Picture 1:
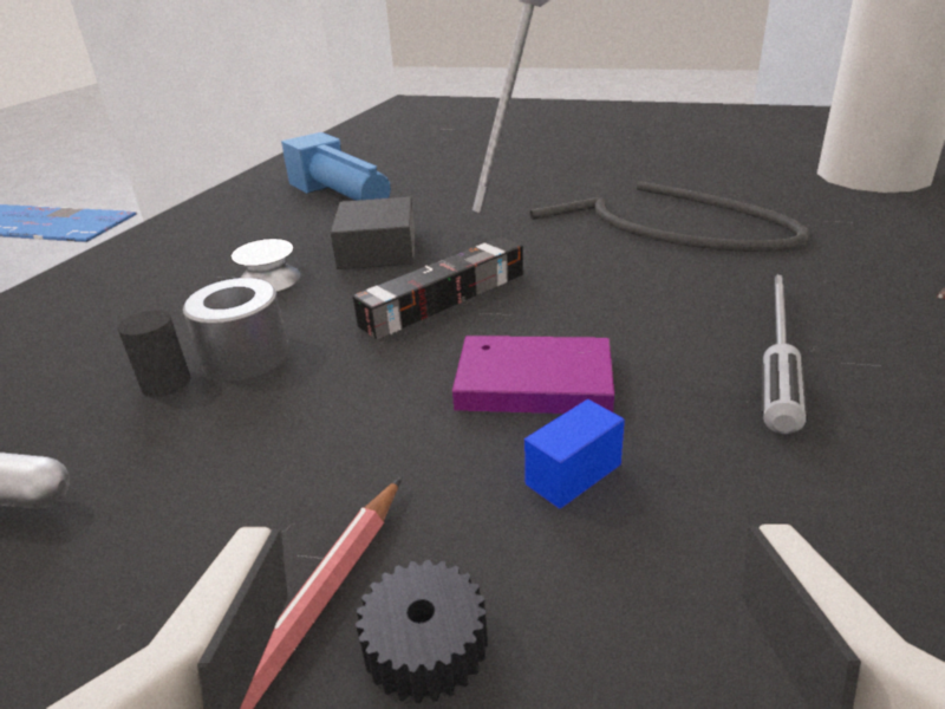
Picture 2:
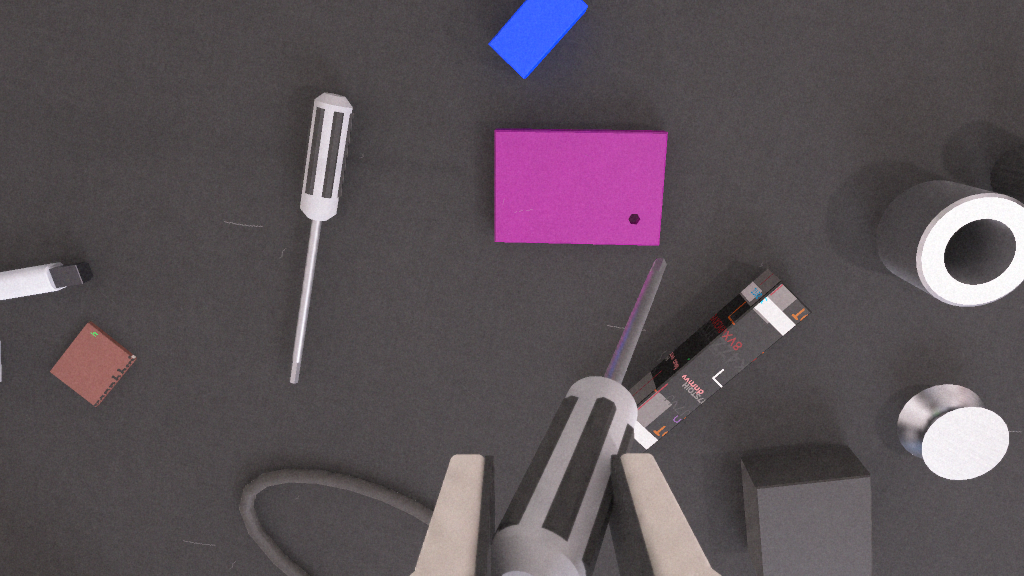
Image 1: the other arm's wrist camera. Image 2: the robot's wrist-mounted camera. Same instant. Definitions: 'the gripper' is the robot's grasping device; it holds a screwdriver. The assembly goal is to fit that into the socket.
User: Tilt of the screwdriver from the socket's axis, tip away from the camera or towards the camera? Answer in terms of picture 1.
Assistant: Towards
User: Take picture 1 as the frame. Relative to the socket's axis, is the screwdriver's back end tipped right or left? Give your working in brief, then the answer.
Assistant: Tip at [477, 211]
50 mm back along its center line: [512, 71]
If it were straight, that would be at [469, 68]
The difference has a component of 43.3 px right
At about 2.96 px/mm, that's 43.3 / 2.96 = 14.6 mm
Its back end leans asin(14.6 / 50) = 17° that way, so its tip points left
=> Right
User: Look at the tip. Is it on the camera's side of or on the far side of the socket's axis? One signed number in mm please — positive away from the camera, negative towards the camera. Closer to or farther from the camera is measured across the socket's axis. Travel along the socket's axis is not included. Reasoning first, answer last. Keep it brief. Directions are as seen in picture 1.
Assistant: Picture 1: tip at [477, 211], socket at [485, 347]
Picture 2: tip at [660, 263], socket at [634, 219]
Let g be the gap along the axis, d the offset away from picture 1's camera, and s the offset to the right in picture 1
s ≈ -0.5 mm
In picture 1 it looks 51.1 mm out along the axis: 0.85 g + 0.53 d = 51.1
In picture 2 it looks 14.3 mm out along the axis: 0.23 g + 0.89 d - 0.4 s = 14.3
Solving: g = 59.9 mm, d = 0.4 mm
=> 0.4
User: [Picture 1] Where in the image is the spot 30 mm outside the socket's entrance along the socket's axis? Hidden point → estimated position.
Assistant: [482, 283]
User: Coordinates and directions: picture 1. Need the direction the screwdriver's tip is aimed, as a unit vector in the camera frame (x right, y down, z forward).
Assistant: [-0.24, 0.86, 0.44]
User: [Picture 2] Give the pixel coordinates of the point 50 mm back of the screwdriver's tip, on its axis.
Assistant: [626, 347]
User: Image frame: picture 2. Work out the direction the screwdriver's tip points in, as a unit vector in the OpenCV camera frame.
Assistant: [0.34, -0.39, 0.85]
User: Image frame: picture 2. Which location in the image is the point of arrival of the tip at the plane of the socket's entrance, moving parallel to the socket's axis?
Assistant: [635, 220]
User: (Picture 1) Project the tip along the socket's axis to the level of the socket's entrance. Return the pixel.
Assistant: [484, 347]
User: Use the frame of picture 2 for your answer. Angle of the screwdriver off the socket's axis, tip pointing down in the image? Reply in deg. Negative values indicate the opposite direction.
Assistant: -7
